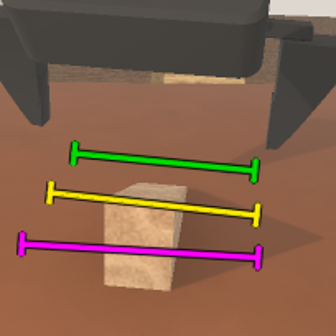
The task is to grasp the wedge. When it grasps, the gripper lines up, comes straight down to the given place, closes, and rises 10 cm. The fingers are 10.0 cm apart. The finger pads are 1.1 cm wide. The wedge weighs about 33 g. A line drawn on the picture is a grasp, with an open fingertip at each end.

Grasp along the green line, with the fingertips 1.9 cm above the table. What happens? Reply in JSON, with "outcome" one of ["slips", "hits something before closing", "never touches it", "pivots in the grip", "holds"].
{"outcome": "never touches it"}
